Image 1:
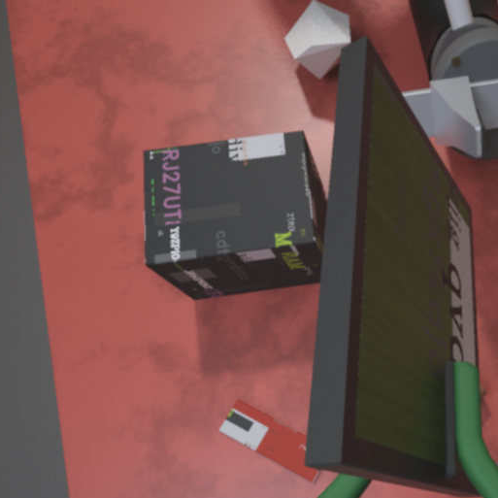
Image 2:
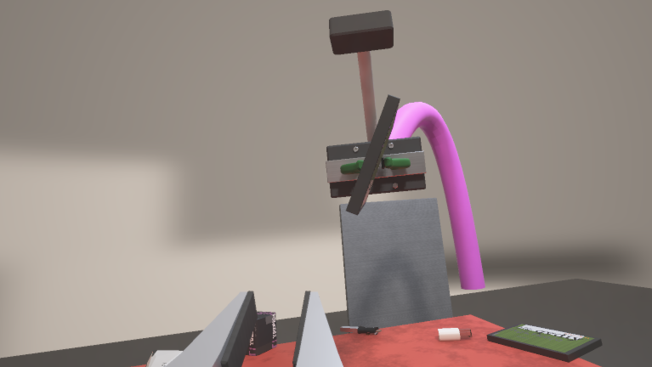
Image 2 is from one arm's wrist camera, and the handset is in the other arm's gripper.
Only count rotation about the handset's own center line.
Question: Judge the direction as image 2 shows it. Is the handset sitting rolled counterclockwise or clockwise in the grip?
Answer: Clockwise
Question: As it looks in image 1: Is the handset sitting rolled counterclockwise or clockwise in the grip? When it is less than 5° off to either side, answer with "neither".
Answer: Counterclockwise
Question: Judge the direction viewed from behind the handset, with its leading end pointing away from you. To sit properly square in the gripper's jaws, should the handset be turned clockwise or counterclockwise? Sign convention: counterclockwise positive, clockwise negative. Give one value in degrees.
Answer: -26
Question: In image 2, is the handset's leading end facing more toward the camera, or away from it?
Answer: Toward
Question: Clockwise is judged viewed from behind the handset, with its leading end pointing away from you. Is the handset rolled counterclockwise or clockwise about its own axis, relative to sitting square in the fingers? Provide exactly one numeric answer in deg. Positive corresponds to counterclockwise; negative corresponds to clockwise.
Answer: 26
